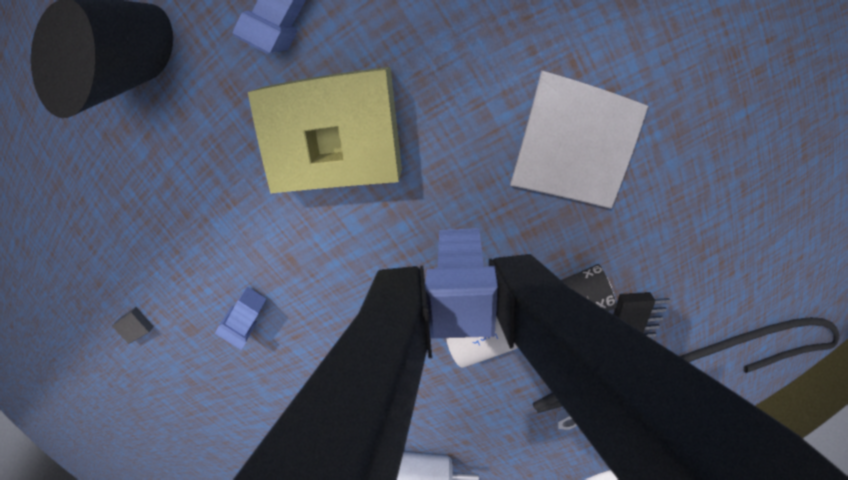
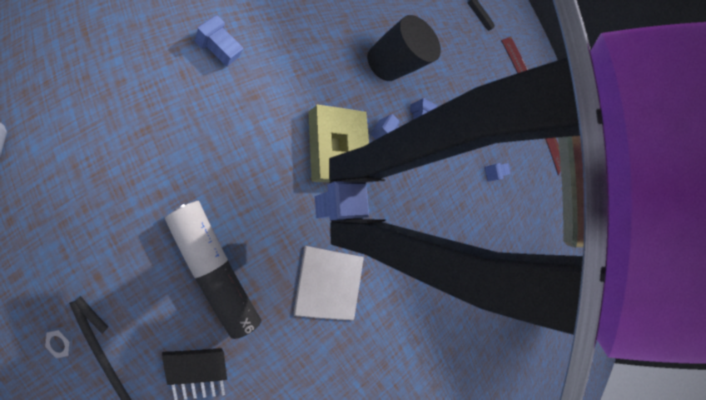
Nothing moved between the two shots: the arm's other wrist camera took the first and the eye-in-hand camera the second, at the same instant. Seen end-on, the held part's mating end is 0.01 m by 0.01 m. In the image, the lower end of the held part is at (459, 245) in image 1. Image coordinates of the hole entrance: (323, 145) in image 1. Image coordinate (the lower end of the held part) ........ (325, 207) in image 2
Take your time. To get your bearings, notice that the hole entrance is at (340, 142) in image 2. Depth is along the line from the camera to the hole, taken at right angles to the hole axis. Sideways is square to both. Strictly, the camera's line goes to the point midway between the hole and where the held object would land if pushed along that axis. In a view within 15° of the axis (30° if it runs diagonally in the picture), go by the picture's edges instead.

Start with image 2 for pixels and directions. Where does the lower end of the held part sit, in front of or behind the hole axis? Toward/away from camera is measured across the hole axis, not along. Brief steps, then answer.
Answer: Image 2: leading end at (325, 207), hole at (340, 142)
Image 1: leading end at (459, 245), hole at (323, 145)
Let g be the gap along the axis, d the offset away from image 2's camera, and s the offset downward in image 2
s ≈ 27.7 mm
In image 2 it looks -19.5 mm out along the axis: 0.56 g + 0.82 d - 0.11 s = -19.5
In image 1 it looks 41.5 mm across the axis (right is positive): -0.96 d + 0.29 s = 41.5
Solving: g = 21.7 mm, d = -34.9 mm
Answer: In front
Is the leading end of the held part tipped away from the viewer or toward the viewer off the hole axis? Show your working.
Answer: If it were straight, the held part would be seen about 27° from end-on
It's seen about 25° from end-on
Its rear end leans 27 - 25 = 2° toward the viewer, so its leading end points away from the viewer
Answer: Away
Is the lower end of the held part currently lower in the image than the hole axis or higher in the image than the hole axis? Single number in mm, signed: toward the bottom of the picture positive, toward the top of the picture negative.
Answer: 27.7
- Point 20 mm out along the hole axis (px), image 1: (302, 168)
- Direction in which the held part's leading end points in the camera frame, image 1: [0.06, -0.54, 0.84]
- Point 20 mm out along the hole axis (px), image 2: (359, 132)
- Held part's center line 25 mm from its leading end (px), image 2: (351, 200)
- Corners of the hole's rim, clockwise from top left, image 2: (331, 132), (347, 134), (348, 151), (332, 150)
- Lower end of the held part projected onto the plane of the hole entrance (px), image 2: (305, 210)
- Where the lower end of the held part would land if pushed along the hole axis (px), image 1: (456, 208)
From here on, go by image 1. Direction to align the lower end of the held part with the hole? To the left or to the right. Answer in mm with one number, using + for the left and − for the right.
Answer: 44.2
